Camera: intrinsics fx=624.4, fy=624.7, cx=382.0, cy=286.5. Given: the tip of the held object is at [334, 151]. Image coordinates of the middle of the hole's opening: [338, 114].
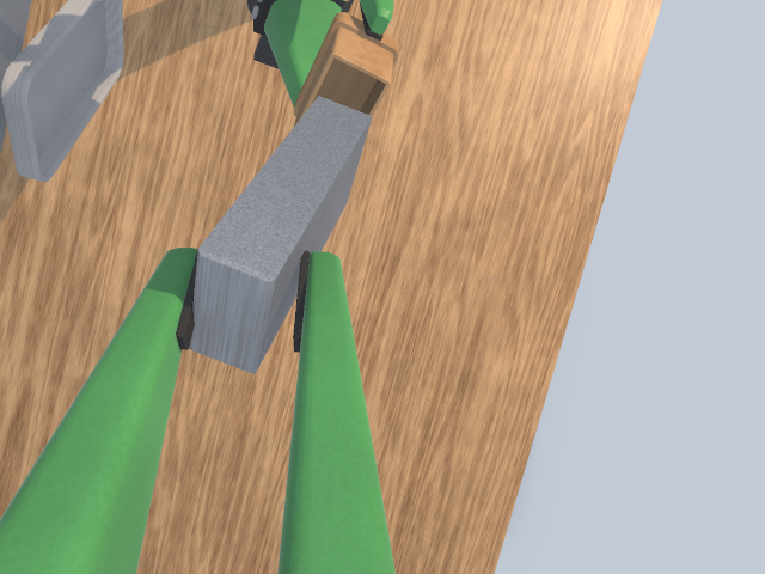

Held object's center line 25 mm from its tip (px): [304, 197]
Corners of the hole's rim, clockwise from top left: [334, 57], [386, 84], [341, 163], [293, 142]
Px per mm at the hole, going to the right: 3.5
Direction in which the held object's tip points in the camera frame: [0.24, -0.63, 0.74]
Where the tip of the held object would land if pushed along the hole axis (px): [339, 128]

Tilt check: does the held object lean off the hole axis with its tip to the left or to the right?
Right

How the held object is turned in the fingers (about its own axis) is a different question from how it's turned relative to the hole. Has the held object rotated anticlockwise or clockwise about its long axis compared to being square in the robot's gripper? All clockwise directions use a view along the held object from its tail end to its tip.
Clockwise

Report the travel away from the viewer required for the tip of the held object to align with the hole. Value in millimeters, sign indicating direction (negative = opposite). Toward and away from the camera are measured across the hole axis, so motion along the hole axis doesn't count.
-4.4

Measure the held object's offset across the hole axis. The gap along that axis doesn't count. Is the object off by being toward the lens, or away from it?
Away from the lens, 4.4 mm.

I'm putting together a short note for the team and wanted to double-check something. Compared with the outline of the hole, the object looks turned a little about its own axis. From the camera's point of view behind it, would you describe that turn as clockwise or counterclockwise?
Counterclockwise

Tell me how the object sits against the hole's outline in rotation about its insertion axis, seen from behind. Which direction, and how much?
Counterclockwise, 12 degrees

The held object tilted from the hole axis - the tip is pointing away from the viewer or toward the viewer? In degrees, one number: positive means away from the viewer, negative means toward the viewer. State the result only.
2

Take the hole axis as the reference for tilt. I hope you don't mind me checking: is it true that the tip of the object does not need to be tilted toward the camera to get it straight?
No
